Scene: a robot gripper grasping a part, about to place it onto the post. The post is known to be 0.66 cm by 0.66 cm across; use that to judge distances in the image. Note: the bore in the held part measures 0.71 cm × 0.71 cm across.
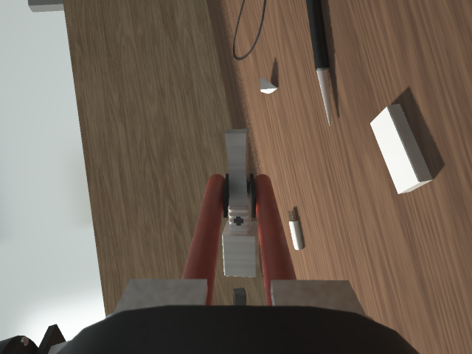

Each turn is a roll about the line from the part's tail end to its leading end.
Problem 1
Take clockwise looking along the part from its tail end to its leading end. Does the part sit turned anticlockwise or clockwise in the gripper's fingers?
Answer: Clockwise

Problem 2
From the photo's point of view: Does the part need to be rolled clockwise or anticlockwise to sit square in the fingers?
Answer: Anticlockwise

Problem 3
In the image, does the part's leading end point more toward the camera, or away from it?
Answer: Away
